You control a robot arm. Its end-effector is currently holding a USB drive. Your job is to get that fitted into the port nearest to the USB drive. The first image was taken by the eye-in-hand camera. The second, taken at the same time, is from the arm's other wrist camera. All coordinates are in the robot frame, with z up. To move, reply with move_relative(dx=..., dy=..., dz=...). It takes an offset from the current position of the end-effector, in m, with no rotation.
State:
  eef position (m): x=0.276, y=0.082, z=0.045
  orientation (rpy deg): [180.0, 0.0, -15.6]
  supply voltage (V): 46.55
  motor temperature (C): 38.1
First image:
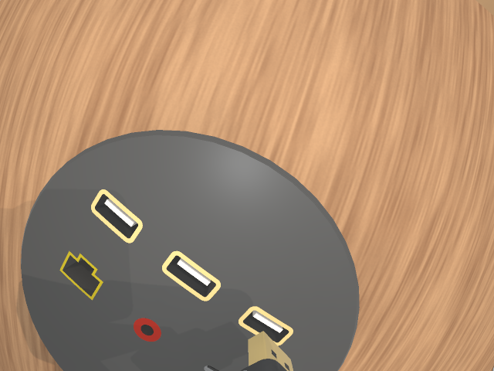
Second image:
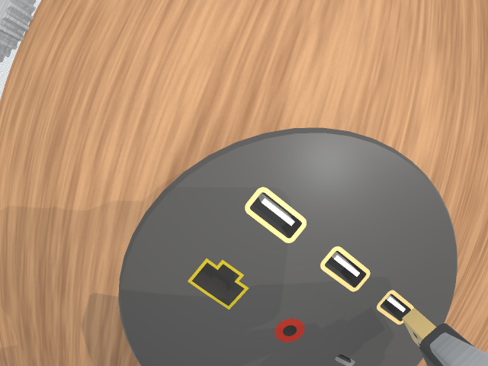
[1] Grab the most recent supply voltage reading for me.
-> 46.55 V
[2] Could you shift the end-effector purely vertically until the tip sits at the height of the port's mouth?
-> move_relative(dx=0.000, dy=0.000, dz=-0.010)
